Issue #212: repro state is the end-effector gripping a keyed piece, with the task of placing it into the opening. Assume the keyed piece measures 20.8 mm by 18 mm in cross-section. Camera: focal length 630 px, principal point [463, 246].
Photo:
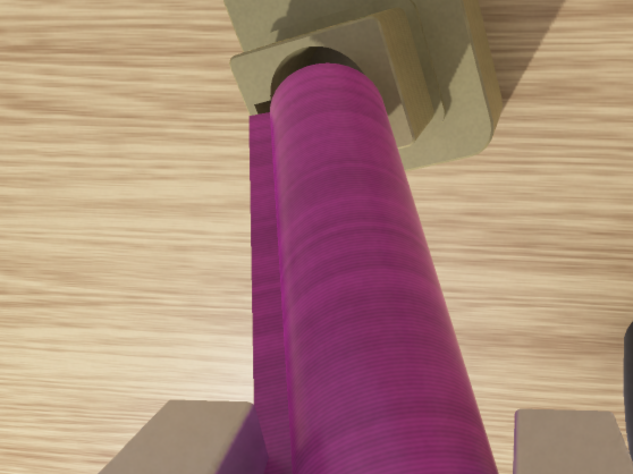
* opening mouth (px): [321, 102]
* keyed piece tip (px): [328, 113]
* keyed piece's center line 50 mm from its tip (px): [374, 364]
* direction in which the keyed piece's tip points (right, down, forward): [-0.25, -0.67, 0.70]
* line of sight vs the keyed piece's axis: 31°
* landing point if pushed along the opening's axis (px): [340, 105]

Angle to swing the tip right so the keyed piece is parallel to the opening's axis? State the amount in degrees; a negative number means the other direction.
+22

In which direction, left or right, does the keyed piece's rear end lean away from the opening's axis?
right

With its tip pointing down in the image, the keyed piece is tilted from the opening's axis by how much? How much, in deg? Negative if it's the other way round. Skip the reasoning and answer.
-18

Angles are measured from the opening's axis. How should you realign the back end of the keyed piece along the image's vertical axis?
Tilt it up

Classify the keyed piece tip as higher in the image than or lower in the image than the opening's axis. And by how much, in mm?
0 mm

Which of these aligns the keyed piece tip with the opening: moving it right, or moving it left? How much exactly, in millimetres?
left, 3 mm

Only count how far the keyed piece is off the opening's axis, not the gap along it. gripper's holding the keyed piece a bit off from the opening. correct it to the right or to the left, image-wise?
to the left

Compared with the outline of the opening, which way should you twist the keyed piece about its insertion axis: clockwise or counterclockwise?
Twist it counterclockwise.

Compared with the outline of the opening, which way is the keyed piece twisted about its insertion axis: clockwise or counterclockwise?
It's twisted clockwise.
